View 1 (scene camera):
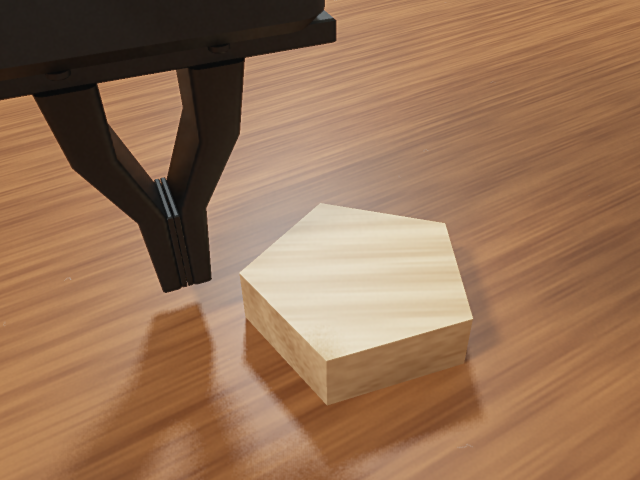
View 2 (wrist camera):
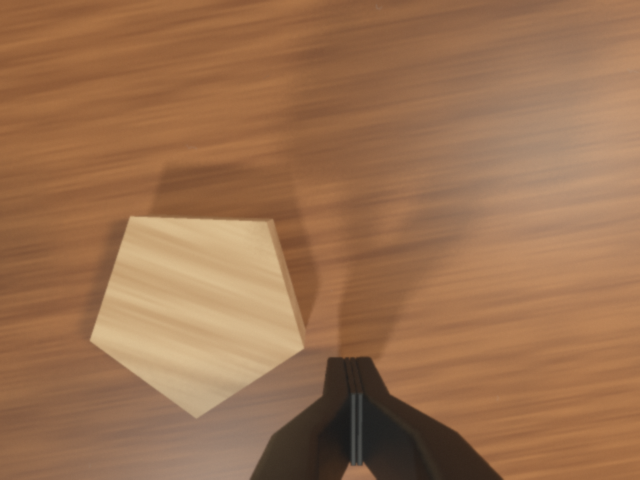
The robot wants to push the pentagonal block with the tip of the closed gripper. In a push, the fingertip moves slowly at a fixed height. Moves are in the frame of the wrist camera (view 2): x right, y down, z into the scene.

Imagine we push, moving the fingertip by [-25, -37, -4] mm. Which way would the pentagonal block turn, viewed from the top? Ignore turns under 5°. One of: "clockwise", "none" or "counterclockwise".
counterclockwise
